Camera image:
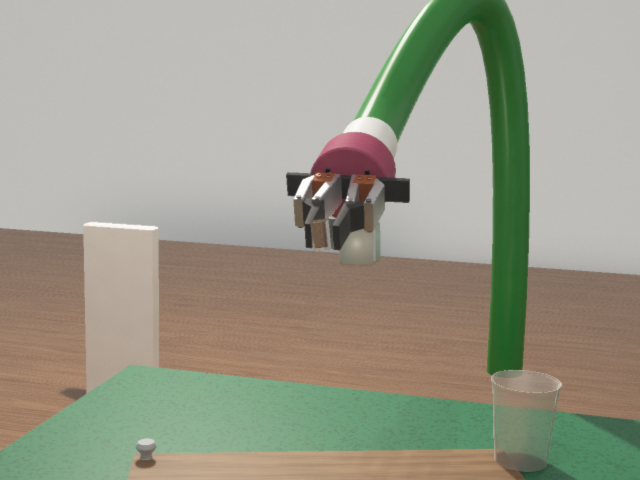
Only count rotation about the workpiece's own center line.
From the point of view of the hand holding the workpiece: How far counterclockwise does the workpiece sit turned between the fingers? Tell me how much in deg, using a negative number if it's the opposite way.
-10

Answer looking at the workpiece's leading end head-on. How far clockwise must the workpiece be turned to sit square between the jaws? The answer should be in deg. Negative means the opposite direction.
10

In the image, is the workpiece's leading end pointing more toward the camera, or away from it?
Toward
